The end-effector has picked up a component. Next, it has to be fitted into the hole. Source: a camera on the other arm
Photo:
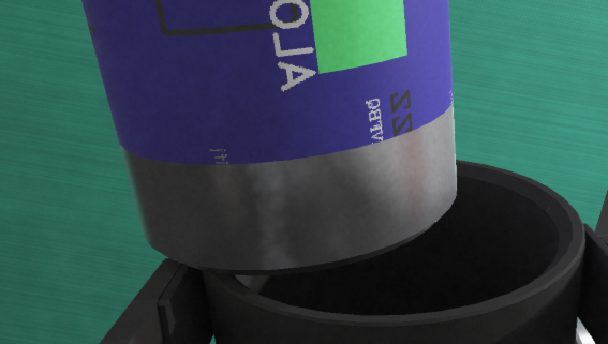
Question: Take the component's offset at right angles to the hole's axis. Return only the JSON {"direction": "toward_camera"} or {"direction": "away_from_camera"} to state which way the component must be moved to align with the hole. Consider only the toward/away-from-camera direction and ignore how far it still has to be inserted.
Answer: {"direction": "toward_camera"}
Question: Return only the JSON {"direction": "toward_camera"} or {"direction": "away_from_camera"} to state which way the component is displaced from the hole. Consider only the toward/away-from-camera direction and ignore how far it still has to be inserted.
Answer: {"direction": "away_from_camera"}
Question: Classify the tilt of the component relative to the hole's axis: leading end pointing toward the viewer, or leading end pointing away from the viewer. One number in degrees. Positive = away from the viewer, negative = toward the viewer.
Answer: -1
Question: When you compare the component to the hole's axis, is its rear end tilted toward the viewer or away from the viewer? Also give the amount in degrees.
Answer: Away, 1°
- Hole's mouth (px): (390, 220)
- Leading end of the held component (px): (303, 207)
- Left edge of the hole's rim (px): (224, 231)
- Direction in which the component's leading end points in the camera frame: [0.09, 0.90, 0.44]
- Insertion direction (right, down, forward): [0.04, 0.89, 0.45]
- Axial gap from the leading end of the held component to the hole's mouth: 2 mm
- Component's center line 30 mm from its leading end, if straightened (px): (285, 34)
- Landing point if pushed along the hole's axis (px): (304, 216)
